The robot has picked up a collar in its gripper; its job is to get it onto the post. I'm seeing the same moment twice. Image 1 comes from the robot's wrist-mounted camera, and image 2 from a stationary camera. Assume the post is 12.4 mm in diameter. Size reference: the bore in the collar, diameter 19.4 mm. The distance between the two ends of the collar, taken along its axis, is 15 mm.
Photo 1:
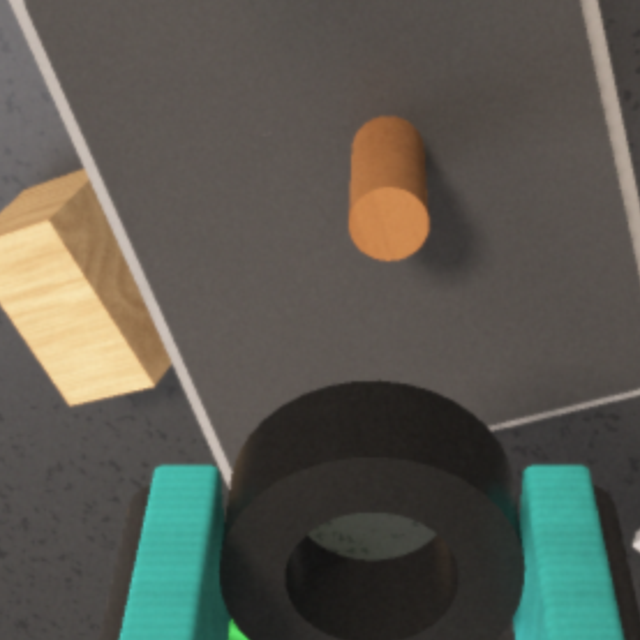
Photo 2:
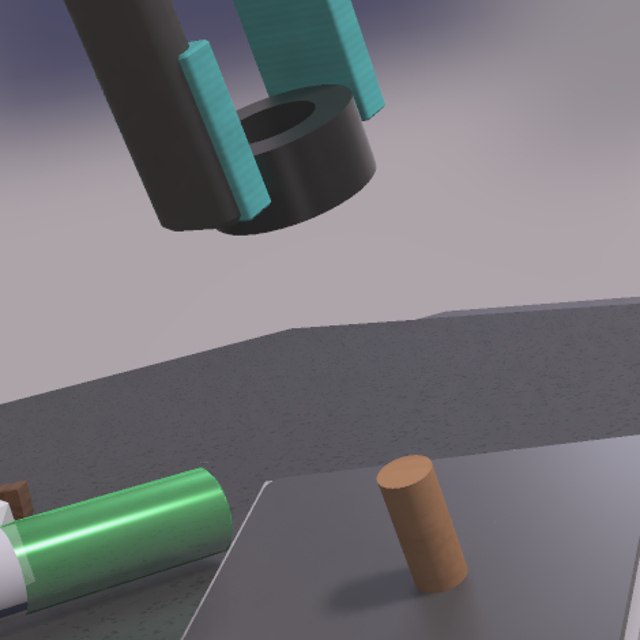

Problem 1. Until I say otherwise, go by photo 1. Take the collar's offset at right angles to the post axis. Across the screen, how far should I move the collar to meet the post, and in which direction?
2.3 mm to the right
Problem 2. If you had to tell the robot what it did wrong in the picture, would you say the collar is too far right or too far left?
I'd say it's too far left.
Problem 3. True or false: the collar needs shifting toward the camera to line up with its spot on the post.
True
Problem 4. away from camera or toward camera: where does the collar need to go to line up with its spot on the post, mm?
toward camera, 4.8 mm
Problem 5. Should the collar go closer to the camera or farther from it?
Closer
